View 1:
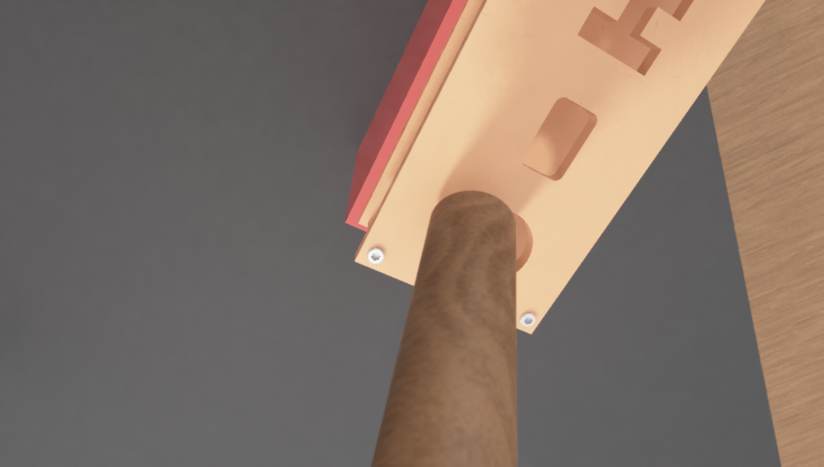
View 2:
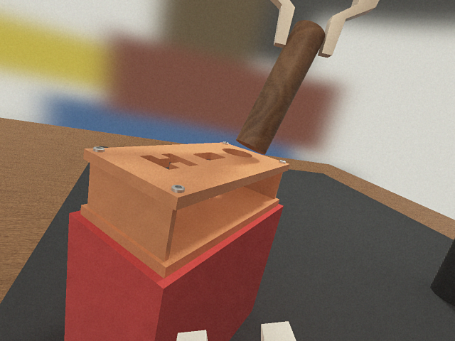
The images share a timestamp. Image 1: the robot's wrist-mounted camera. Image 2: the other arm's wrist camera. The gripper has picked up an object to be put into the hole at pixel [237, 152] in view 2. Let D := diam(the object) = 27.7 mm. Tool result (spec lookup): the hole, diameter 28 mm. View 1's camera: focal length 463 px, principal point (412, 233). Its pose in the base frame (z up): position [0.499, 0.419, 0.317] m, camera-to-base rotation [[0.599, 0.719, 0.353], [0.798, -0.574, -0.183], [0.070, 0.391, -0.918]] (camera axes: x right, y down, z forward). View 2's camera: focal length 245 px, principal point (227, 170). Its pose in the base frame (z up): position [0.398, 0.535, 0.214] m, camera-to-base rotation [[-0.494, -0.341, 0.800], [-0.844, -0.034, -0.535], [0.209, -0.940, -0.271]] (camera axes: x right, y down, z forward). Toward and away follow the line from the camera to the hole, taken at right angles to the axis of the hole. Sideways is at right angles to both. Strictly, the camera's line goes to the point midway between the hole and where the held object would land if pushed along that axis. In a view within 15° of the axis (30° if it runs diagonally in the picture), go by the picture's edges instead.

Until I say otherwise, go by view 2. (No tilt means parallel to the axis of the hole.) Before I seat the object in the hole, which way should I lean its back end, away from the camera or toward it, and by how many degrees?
Toward the camera, by 15.5 degrees.

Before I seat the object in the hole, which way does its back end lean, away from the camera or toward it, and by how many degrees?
Away from the camera, by 15.5 degrees.

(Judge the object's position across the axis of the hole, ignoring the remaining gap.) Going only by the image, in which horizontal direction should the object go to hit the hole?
Leftward

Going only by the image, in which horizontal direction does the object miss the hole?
Rightward

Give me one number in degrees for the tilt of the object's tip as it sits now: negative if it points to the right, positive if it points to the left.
+13.8°

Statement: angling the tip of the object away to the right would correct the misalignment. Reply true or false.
true

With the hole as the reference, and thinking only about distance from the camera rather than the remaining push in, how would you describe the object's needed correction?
Further from the camera

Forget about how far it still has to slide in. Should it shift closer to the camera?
No
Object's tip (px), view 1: (472, 226)
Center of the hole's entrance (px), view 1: (493, 246)
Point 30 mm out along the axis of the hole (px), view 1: (517, 289)
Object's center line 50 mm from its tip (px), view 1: (457, 352)
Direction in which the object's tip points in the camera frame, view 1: [0.17, -0.61, 0.77]
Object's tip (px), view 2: (250, 147)
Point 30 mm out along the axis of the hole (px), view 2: (244, 119)
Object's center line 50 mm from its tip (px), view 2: (277, 94)
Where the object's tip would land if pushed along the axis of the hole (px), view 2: (247, 157)
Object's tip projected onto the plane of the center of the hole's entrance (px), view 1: (466, 216)

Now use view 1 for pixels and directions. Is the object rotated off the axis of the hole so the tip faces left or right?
Right
